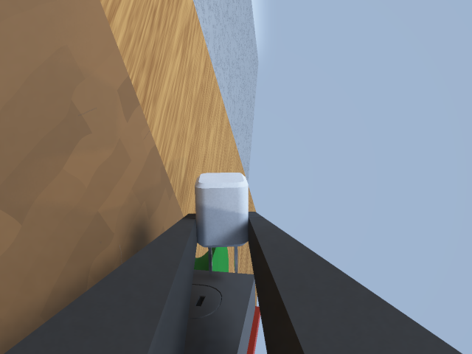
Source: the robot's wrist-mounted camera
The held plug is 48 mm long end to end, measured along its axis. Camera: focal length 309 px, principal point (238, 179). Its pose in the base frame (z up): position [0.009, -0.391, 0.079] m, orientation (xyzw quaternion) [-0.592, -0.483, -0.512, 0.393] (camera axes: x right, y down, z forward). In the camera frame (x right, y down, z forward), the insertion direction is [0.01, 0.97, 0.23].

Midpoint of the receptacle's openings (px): (186, 299)
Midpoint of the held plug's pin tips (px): (223, 270)
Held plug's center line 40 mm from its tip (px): (221, 193)
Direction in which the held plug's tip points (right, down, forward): [0.01, 0.97, 0.23]
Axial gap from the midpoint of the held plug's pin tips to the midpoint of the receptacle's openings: 6.1 mm
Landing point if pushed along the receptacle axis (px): (223, 281)
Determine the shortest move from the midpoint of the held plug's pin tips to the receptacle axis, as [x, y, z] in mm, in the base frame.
[0.0, -17.4, -13.5]
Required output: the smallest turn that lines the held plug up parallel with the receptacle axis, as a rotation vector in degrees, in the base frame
[0, 0, 0]
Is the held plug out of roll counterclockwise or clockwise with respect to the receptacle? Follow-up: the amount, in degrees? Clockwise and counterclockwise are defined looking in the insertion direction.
Counterclockwise, 13°
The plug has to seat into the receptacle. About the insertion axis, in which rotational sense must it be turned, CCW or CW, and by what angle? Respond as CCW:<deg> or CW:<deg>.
CW:13
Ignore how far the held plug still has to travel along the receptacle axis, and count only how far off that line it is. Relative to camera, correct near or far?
Near
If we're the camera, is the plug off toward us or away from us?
away from us
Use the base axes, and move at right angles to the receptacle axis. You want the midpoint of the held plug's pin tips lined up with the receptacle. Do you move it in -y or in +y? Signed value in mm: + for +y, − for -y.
-17.4
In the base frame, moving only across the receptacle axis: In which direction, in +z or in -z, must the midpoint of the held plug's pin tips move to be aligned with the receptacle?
-z
